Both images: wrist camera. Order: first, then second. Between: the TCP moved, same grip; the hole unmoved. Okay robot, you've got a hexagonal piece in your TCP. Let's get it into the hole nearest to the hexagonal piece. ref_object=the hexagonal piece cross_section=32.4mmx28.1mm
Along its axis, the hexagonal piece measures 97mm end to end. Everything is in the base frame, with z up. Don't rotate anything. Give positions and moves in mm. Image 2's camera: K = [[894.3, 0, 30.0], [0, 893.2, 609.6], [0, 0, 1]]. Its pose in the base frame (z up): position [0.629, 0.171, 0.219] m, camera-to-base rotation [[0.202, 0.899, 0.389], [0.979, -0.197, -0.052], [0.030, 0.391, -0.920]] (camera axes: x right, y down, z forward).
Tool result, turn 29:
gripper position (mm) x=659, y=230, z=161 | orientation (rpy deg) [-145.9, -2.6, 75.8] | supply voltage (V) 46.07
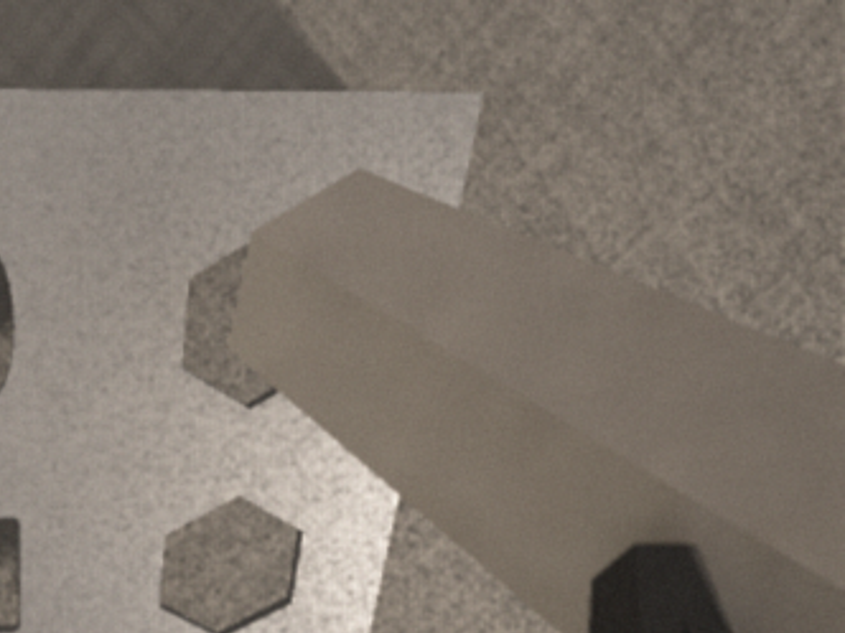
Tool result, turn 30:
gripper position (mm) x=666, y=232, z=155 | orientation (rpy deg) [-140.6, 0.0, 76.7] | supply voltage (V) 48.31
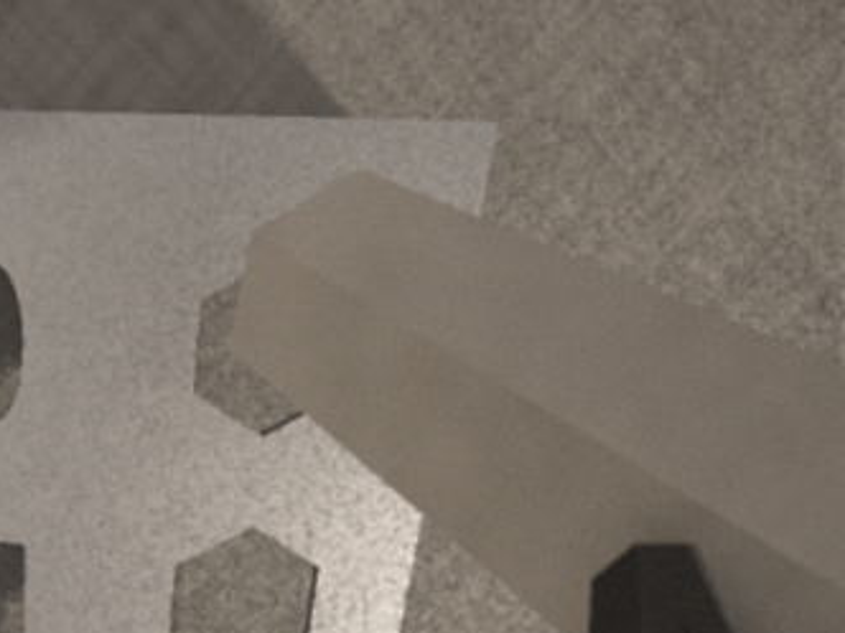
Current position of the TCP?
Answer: x=666, y=232, z=155

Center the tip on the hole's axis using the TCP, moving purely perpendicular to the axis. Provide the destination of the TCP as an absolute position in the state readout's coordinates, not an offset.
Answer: x=680, y=234, z=155
